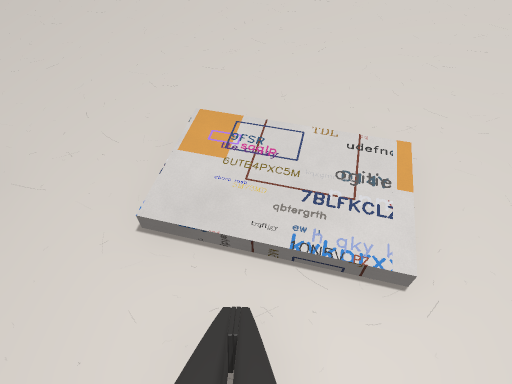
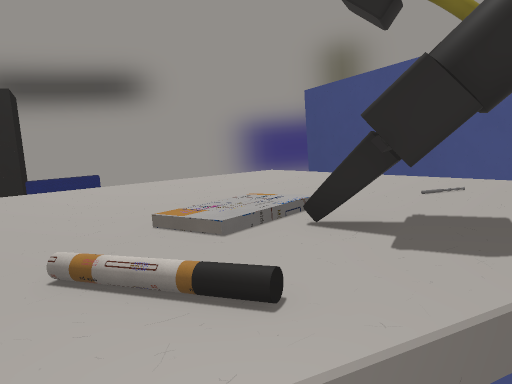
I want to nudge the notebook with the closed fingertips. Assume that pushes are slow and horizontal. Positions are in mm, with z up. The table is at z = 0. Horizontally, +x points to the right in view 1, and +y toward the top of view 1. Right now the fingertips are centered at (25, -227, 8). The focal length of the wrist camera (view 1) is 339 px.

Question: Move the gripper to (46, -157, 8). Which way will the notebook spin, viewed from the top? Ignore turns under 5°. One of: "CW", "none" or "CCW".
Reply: none
